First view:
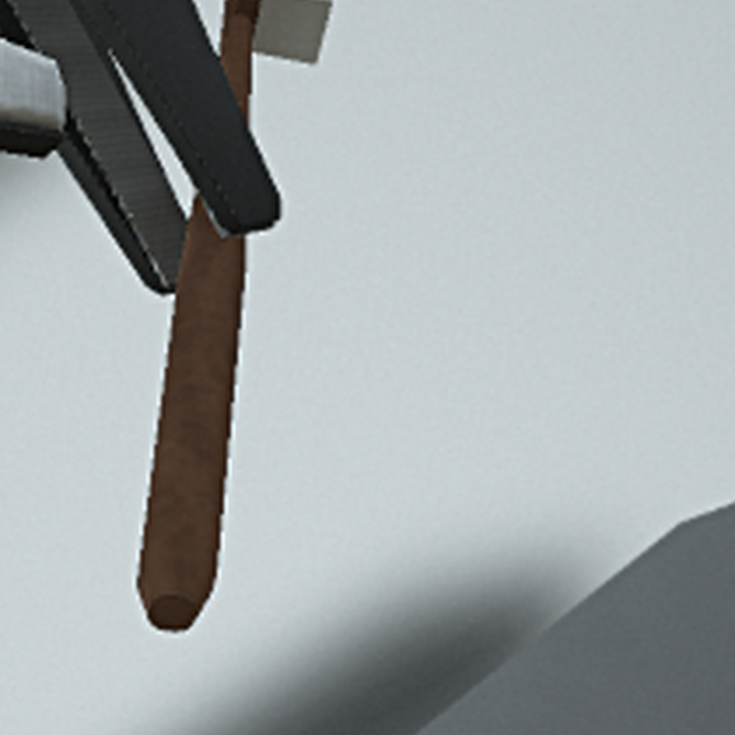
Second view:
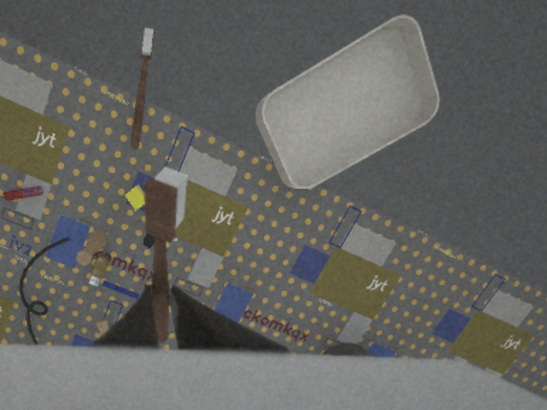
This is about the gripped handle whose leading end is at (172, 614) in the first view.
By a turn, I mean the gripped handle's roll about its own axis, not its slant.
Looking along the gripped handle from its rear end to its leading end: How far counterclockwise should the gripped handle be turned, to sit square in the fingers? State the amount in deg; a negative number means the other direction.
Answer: 29.5
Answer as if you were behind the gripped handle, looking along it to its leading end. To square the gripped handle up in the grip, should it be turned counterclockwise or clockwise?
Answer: counterclockwise
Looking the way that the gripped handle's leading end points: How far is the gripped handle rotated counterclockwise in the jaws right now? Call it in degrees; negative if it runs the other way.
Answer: -29.5
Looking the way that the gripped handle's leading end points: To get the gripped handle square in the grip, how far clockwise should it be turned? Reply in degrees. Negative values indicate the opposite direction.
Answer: -29.5
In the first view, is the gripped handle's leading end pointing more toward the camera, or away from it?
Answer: toward
